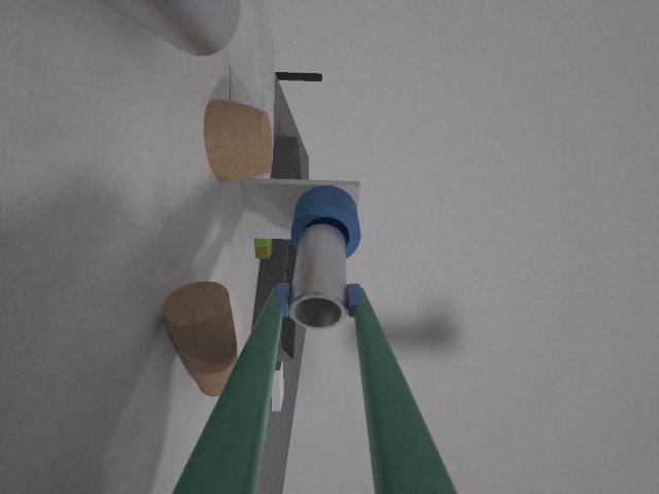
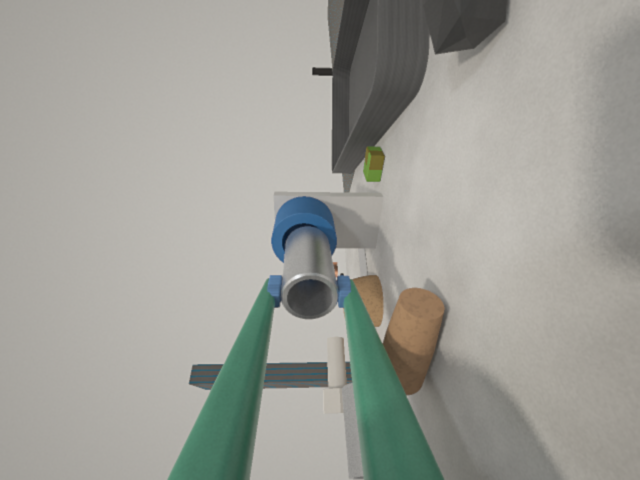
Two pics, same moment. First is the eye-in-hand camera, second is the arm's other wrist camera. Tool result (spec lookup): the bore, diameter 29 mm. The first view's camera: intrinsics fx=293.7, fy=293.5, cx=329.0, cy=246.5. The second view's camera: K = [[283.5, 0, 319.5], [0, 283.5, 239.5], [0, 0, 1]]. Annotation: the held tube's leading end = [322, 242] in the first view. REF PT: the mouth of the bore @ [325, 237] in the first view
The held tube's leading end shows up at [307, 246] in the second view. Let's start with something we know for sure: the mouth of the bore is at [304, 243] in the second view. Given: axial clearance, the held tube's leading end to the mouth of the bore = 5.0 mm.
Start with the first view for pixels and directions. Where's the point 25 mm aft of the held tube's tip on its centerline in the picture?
[320, 272]

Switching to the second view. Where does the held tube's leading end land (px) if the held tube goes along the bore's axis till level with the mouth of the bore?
[307, 242]

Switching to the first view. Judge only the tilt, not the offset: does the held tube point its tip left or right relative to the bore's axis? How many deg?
1° right

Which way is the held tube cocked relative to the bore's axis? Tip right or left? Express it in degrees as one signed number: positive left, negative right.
-1

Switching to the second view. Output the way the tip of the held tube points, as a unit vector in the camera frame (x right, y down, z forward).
[-0.06, -0.45, 0.89]

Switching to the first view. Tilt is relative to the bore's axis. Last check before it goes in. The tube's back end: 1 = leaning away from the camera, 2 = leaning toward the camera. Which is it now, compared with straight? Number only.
1

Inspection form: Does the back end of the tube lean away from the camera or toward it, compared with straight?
The back end leans 3° away from the camera.

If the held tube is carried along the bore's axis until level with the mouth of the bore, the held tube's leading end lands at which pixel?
[322, 238]

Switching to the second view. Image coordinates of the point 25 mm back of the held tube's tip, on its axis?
[308, 267]

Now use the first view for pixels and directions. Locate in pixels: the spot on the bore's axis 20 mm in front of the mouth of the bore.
[325, 258]
